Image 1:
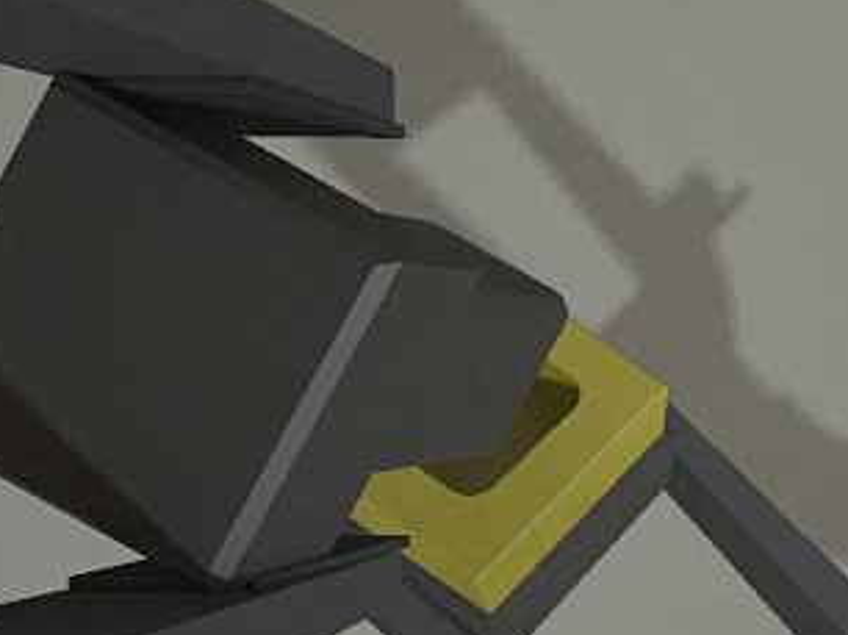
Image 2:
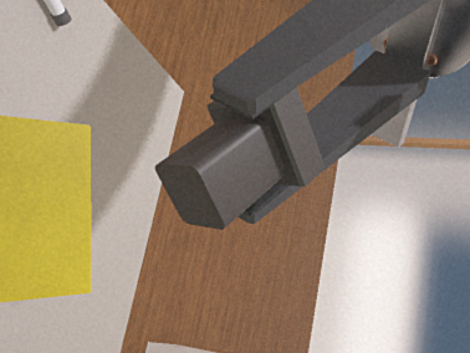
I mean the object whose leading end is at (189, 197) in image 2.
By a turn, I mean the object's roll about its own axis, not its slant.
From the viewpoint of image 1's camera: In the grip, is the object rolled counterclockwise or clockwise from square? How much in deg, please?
clockwise, 29.0°
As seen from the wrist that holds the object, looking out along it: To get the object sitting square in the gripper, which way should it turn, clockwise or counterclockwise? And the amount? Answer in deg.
counterclockwise, 29.0°
